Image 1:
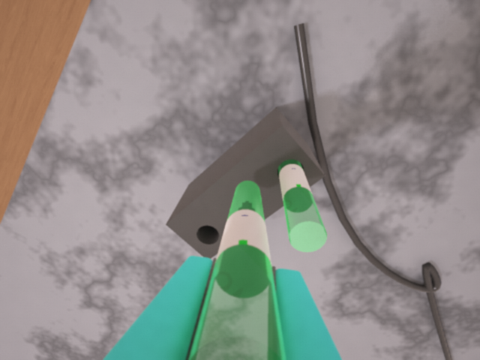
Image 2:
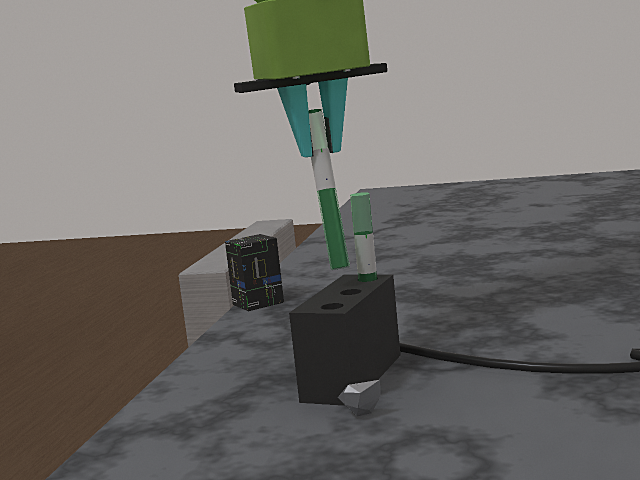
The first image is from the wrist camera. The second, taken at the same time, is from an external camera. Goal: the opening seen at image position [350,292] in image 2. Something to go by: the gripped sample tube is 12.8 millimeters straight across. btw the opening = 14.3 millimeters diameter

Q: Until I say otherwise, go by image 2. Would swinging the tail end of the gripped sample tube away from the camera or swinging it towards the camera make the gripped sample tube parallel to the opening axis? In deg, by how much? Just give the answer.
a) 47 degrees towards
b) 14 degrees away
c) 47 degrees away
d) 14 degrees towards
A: d
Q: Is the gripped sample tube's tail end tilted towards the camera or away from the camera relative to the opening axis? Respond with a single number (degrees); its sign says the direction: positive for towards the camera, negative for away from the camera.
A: -14
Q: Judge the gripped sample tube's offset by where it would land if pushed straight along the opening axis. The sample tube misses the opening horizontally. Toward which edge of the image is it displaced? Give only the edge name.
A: left
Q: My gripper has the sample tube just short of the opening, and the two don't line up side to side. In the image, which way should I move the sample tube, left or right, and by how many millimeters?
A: Right, 5.2 mm
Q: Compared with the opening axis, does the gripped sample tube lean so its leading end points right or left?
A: Right
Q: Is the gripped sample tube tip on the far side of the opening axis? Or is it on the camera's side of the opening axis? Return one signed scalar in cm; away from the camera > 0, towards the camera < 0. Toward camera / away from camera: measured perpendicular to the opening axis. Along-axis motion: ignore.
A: 1.42
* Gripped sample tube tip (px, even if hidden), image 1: (247, 192)
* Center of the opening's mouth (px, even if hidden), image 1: (246, 205)
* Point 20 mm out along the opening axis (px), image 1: (244, 224)
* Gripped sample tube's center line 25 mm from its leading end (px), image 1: (246, 205)
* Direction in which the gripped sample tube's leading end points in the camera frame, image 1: [0.04, -0.17, 0.98]
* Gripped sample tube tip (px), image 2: (340, 268)
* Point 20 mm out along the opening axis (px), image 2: (347, 262)
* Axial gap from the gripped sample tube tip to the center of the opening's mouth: 1.28 cm
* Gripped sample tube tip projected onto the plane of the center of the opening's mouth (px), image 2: (342, 287)
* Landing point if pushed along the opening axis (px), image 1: (248, 182)
